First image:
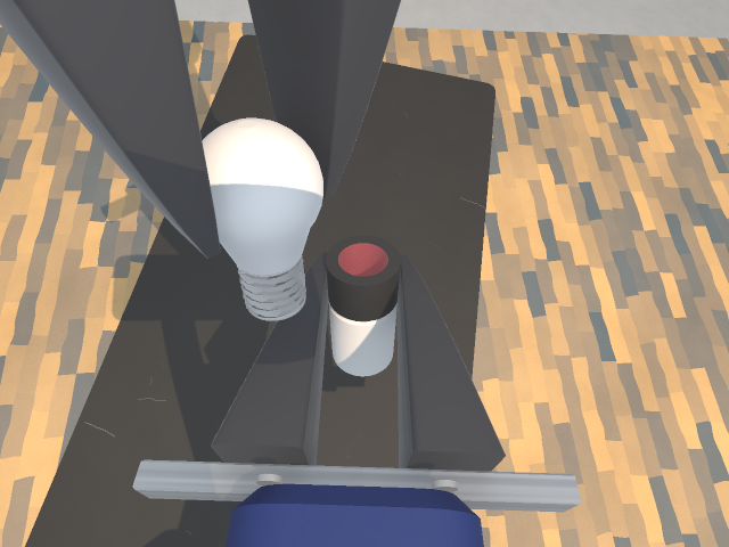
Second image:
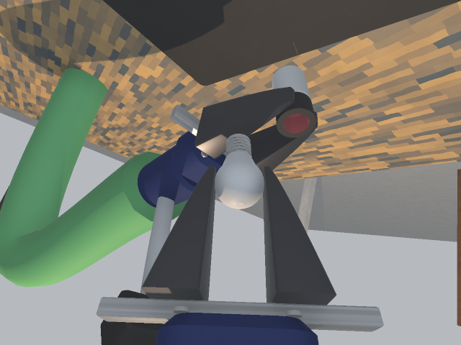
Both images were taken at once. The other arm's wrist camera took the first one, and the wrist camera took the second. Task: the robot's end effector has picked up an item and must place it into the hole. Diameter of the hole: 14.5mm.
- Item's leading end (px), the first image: (276, 300)
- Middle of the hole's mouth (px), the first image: (363, 259)
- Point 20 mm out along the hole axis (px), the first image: (363, 201)
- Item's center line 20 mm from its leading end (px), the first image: (264, 228)
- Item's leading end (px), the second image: (238, 142)
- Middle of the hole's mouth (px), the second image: (296, 123)
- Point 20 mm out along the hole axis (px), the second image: (300, 149)
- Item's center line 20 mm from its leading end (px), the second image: (238, 169)
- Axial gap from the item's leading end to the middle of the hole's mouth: 11 mm
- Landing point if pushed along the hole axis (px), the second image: (238, 129)
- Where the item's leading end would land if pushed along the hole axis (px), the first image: (282, 329)
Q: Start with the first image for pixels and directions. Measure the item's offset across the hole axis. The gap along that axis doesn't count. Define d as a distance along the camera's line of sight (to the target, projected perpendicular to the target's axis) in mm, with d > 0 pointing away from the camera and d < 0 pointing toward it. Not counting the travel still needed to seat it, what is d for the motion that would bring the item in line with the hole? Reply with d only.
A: 23
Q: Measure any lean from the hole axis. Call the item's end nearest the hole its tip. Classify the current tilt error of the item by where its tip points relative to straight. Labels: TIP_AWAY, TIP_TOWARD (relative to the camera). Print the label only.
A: TIP_TOWARD
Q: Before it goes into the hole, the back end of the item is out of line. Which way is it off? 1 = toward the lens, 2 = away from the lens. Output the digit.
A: 2
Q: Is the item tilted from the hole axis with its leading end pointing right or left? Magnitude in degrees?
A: 1 degree left
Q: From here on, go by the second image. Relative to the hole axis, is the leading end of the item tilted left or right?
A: Left
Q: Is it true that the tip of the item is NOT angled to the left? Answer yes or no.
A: no
